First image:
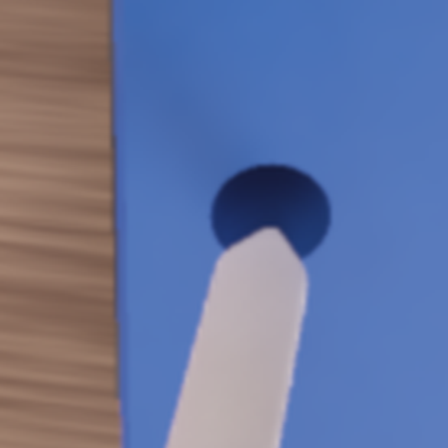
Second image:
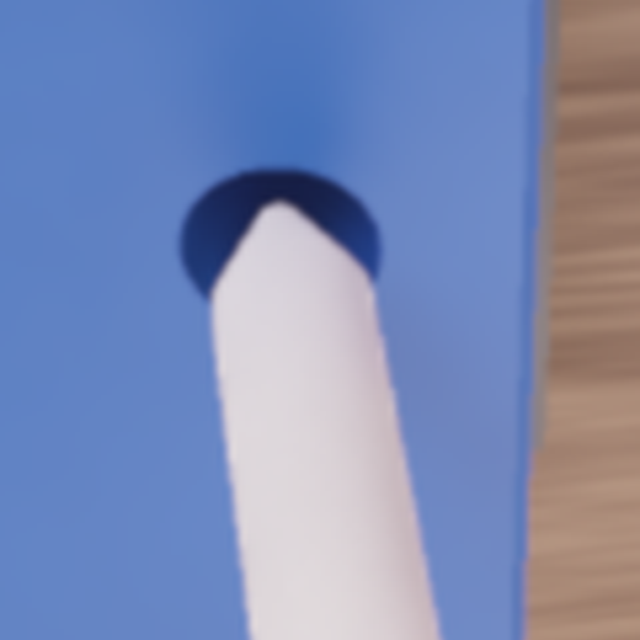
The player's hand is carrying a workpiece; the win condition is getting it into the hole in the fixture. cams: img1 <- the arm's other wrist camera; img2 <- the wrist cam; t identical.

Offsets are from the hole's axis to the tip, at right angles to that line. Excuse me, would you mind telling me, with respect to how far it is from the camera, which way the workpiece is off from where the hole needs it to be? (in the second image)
Too near the camera
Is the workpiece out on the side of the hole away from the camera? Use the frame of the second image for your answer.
No
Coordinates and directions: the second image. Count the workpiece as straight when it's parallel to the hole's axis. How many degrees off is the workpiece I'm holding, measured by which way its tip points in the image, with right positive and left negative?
-8.3°
